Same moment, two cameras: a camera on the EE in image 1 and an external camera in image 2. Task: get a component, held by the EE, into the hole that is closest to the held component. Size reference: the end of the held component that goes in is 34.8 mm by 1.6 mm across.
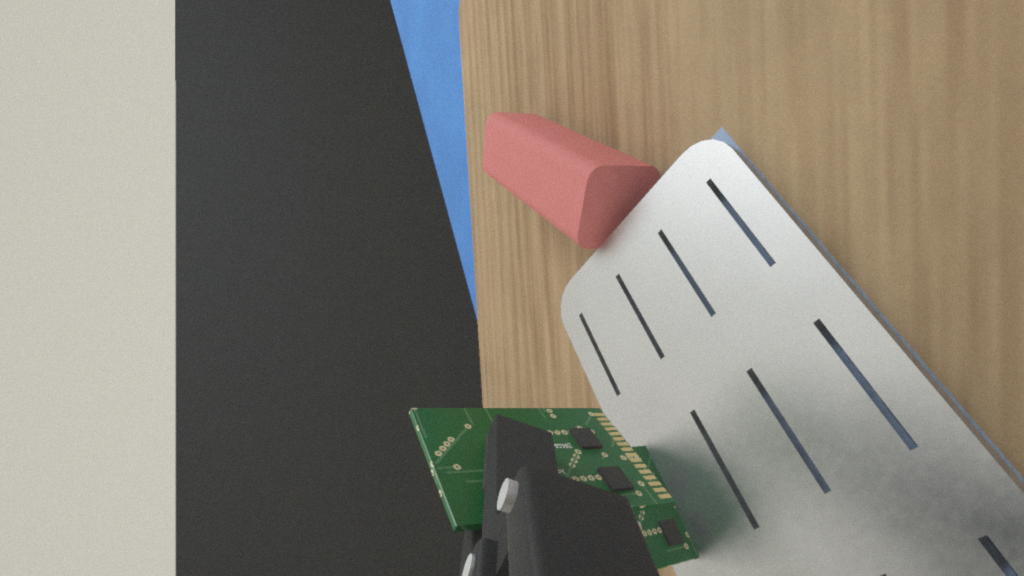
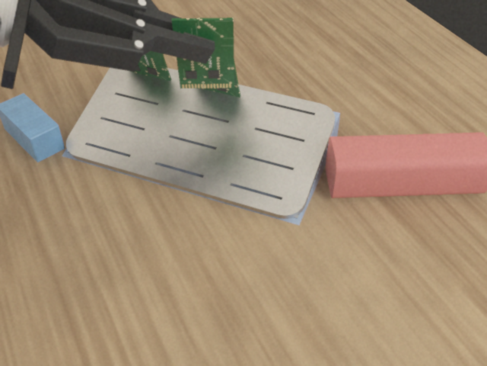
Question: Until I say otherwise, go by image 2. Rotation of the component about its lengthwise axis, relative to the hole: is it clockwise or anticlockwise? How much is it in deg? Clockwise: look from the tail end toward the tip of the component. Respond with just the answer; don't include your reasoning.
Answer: Anticlockwise, 22°
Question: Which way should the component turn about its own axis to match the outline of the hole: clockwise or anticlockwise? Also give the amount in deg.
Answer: Clockwise, 22°
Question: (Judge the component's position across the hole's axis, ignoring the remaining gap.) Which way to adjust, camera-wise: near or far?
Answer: Far.
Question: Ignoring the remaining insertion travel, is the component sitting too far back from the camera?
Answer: No.
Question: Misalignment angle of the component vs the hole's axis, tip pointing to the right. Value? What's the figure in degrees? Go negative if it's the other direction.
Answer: -7
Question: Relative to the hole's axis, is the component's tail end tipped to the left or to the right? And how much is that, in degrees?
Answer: Right, 7°
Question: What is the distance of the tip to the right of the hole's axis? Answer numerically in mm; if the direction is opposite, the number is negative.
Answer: 6.2
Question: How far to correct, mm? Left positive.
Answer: 6.2 mm
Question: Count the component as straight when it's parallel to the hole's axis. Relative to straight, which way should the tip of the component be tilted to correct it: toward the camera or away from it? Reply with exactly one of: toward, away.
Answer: away
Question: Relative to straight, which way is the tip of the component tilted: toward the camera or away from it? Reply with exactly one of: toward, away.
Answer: toward
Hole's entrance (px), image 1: (722, 466)
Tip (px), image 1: (633, 452)
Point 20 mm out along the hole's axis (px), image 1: (678, 472)
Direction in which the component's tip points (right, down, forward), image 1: [0.87, 0.10, 0.48]
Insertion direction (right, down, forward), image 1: [0.80, 0.11, 0.59]
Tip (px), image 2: (207, 87)
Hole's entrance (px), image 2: (205, 116)
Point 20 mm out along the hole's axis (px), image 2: (200, 98)
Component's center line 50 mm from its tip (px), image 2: (203, 27)
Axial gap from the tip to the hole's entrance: 31.9 mm
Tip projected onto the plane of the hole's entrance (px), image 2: (214, 117)
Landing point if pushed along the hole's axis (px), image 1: (707, 445)
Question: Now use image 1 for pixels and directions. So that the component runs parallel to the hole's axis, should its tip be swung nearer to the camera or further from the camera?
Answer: Further
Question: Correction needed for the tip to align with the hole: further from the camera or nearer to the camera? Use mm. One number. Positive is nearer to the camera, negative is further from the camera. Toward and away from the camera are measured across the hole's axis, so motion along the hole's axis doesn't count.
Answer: 3.5
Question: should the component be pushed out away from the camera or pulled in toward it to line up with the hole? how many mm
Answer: pulled in toward the camera, 3.5 mm
